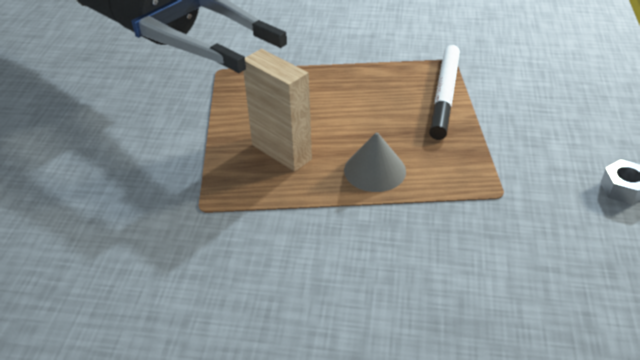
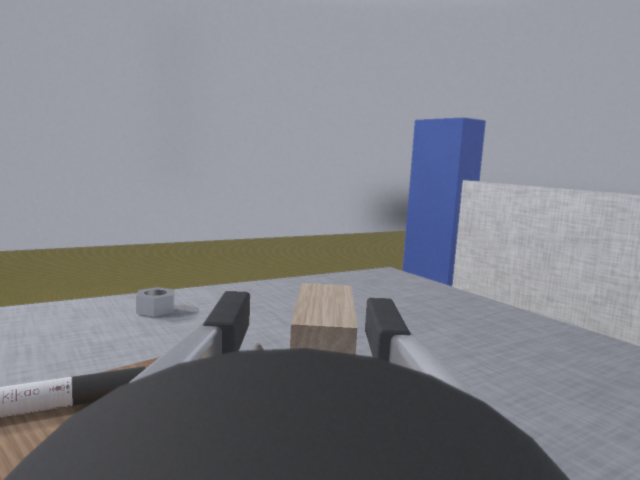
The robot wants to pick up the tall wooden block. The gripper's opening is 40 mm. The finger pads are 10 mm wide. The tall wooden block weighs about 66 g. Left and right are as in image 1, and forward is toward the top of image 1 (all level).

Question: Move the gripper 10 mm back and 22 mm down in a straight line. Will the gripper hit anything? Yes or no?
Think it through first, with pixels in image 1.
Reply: Path of the gripper's tip: (263, 52) to (264, 81)
Height above the table: 93 mm to 72 mm
Nothing is in the way.
Answer: No
